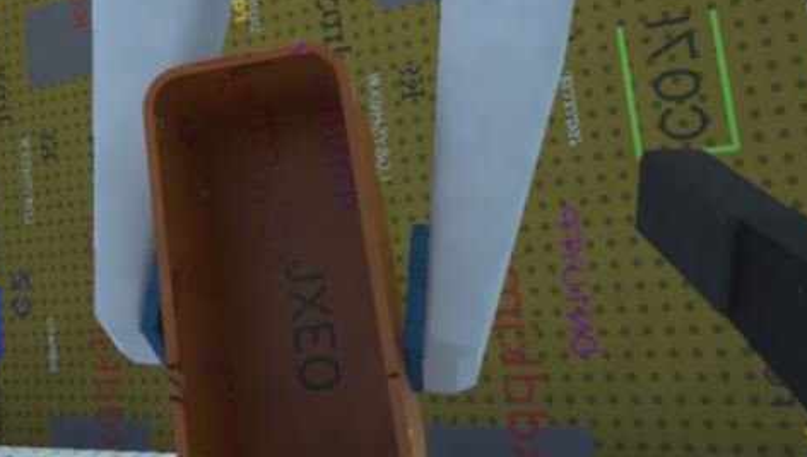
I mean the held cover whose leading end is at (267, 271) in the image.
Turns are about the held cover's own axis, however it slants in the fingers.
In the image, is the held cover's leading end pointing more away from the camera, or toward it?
Toward
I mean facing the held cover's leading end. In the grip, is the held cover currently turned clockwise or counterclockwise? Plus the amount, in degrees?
Counterclockwise, 13 deg
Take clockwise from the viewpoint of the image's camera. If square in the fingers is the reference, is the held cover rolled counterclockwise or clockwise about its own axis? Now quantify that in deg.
Counterclockwise, 13 deg
